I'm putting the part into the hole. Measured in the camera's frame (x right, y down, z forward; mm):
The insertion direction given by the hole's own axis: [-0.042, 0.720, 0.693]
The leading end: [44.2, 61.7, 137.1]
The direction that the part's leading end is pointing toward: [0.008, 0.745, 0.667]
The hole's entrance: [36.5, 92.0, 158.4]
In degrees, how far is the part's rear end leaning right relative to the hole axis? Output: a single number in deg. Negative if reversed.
-3
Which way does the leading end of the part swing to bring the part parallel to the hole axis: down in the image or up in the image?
up
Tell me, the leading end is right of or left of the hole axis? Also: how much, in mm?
right, 6 mm
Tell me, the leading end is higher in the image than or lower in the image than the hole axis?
higher
